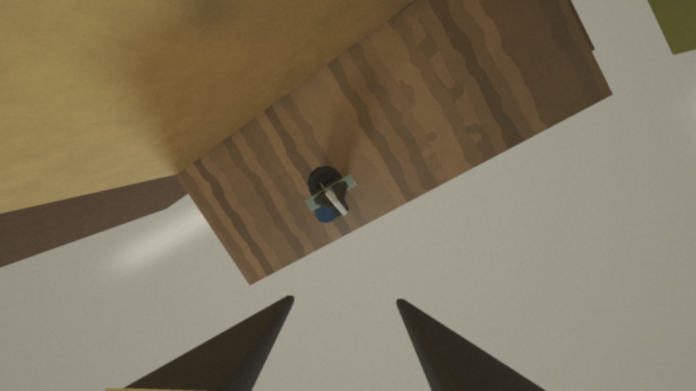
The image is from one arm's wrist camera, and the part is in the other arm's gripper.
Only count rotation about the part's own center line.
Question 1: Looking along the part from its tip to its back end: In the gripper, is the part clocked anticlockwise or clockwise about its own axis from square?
Anticlockwise
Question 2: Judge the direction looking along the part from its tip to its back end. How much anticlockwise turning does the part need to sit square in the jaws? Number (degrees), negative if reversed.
-8.6
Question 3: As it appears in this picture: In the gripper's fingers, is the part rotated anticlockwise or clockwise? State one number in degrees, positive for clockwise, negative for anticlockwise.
-8.6
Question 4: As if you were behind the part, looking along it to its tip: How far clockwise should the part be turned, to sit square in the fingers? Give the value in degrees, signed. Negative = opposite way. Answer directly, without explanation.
-8.6
